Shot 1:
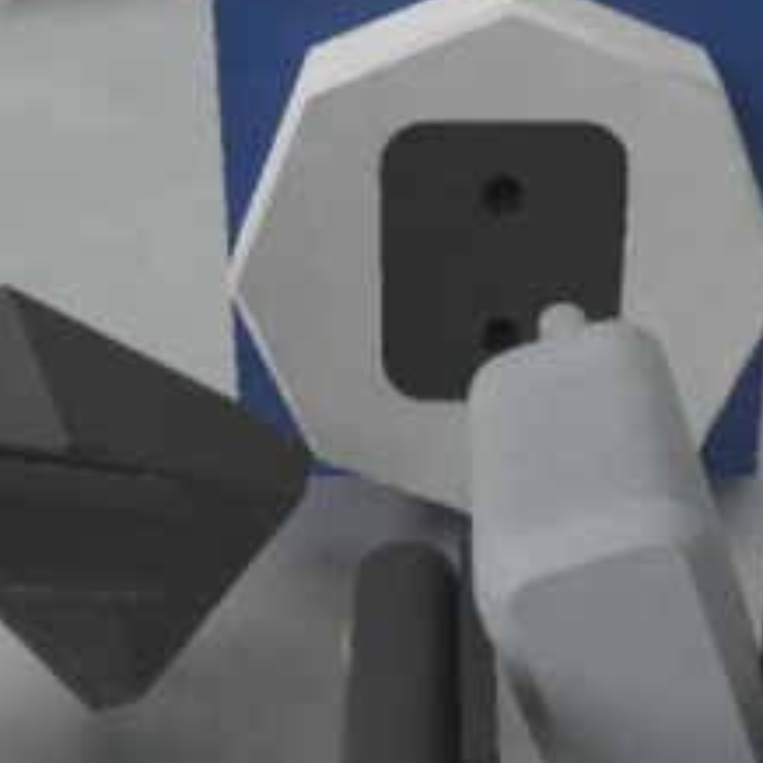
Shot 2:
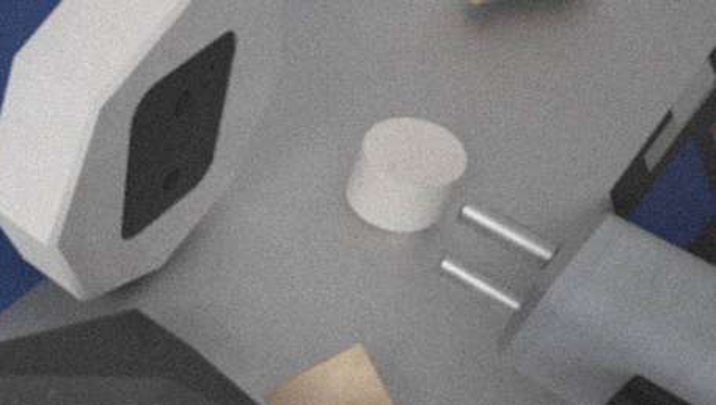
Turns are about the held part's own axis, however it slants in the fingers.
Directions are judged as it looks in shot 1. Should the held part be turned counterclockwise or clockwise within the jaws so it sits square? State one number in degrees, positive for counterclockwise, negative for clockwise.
-20
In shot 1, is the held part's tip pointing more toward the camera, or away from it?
Away
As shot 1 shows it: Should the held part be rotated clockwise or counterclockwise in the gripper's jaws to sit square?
Clockwise
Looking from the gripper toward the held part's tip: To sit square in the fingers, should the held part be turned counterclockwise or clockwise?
Clockwise
